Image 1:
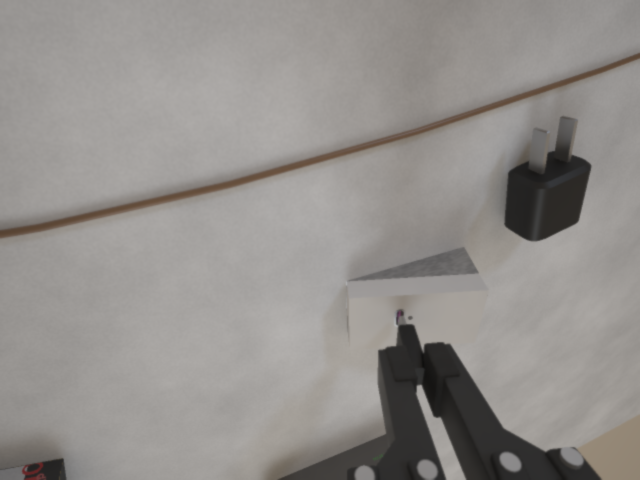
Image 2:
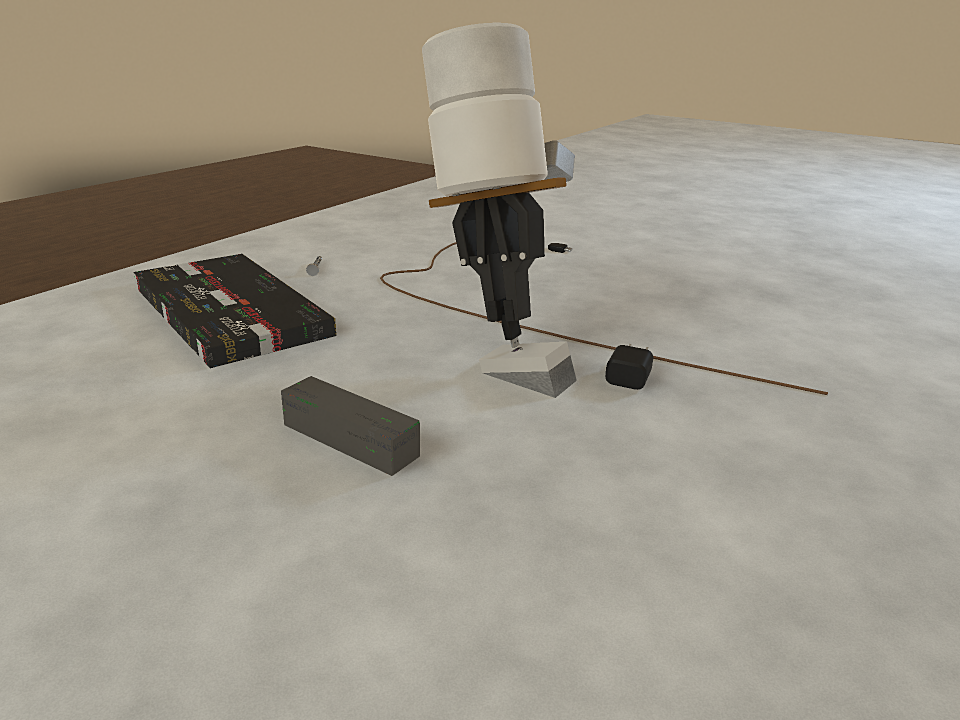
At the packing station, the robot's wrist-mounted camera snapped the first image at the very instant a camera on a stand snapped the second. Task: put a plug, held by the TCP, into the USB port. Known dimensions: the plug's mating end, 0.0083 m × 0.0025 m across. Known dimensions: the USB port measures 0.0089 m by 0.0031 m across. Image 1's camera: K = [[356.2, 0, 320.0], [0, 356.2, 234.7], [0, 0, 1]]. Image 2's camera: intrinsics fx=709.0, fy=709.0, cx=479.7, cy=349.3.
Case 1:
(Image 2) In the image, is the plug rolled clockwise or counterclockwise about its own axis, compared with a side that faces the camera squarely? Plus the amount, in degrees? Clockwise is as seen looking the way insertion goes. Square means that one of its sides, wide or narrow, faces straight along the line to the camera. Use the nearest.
Unclear from this view: somewhere between 43.0° clockwise and 2.0° clockwise. I'd look again from closer, or from another side.

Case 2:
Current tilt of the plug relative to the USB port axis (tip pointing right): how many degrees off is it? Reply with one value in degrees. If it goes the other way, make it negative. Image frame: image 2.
0.0
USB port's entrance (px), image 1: (399, 318)
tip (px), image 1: (401, 322)
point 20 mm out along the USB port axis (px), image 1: (411, 358)
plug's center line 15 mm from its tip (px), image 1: (409, 352)
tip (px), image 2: (515, 346)
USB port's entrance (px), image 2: (516, 349)
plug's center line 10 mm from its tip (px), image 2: (512, 333)
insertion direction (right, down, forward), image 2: [0.24, 0.94, 0.25]
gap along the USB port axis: 2.4 mm
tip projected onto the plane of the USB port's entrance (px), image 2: (516, 349)
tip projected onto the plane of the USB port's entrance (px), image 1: (399, 318)
